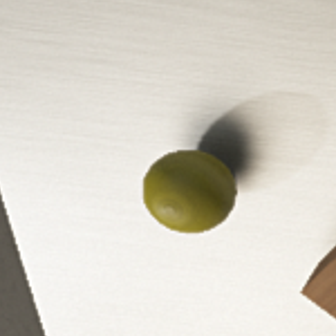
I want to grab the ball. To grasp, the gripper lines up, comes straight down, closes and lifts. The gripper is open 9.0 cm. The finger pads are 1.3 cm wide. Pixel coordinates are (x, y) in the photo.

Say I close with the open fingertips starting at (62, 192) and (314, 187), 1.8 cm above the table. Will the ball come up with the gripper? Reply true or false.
true
